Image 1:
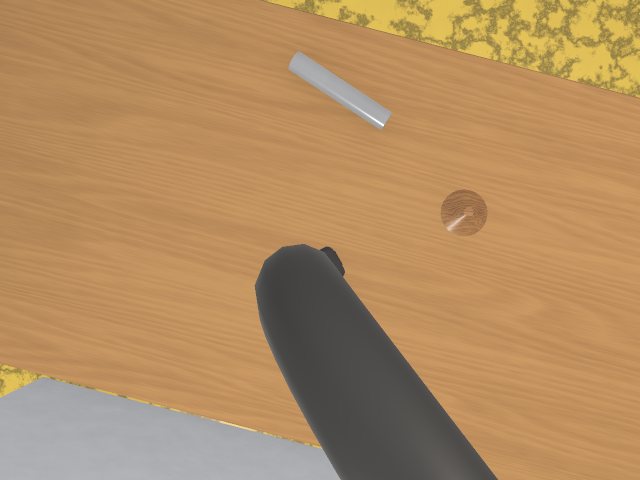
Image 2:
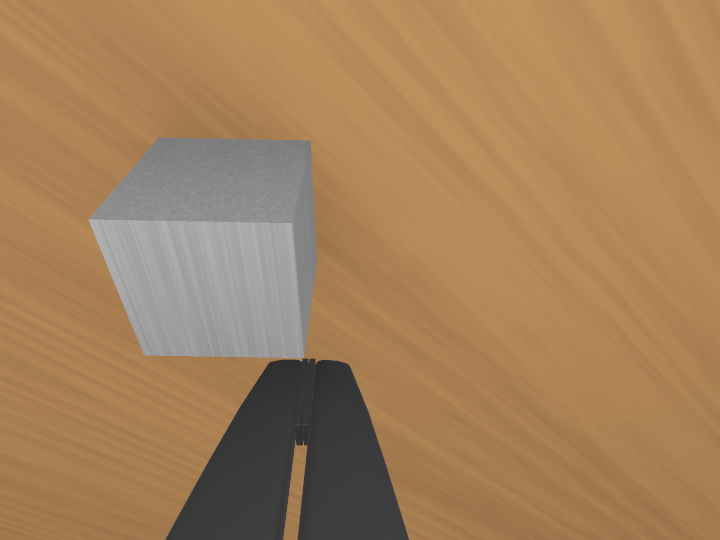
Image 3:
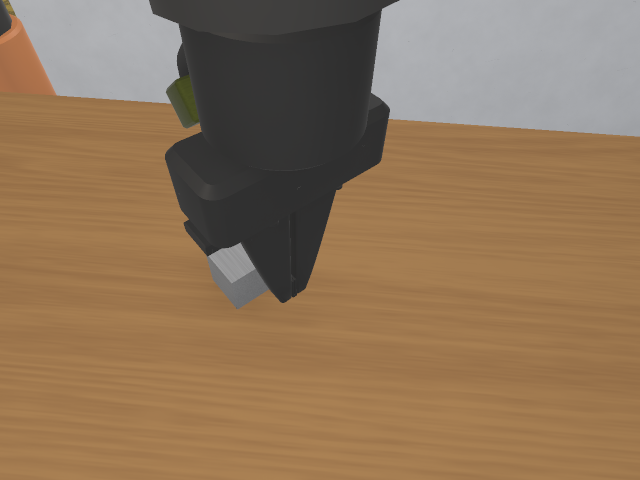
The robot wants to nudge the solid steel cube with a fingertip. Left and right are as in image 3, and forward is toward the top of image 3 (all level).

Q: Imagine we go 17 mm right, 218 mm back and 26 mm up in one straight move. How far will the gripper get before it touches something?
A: All the way
